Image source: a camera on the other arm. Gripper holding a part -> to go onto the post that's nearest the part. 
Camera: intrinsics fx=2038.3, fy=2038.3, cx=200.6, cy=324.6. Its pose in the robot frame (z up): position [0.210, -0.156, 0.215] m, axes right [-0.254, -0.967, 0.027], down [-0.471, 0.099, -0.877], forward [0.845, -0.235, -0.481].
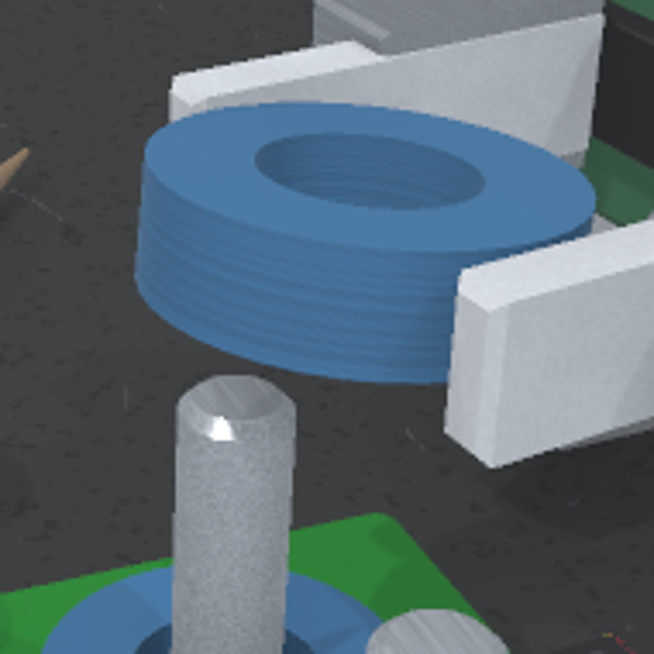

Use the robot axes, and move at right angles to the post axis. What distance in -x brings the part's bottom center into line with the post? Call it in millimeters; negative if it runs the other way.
-15
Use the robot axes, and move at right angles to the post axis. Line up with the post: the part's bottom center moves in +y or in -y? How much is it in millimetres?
+y, 10 mm
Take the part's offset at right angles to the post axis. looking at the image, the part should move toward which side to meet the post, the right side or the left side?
the left side
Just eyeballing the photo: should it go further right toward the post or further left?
It should go further left.
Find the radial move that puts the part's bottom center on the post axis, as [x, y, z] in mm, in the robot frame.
[14.7, 10.1, 0.0]
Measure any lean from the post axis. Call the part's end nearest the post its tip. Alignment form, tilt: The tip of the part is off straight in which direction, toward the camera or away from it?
The tip is off straight by 6° toward the camera.
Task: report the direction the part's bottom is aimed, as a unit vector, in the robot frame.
[-0.08, 0.08, -0.99]
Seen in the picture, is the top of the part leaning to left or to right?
right
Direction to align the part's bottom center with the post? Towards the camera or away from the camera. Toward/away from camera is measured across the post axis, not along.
Away
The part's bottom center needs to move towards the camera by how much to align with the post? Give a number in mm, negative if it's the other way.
-11
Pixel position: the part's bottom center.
(354, 292)
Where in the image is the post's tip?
(237, 397)
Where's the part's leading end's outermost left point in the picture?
(136, 270)
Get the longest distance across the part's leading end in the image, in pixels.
443 px
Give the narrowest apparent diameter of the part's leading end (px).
161 px
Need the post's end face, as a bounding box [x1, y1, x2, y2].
[192, 374, 282, 420]
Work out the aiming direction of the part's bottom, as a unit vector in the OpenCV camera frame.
[-0.08, 0.92, 0.39]
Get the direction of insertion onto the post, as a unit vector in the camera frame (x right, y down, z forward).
[-0.03, 0.88, 0.48]
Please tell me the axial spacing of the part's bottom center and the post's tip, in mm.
22 mm
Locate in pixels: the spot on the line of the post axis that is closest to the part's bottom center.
(243, 247)
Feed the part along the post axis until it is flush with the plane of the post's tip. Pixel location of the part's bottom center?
(343, 445)
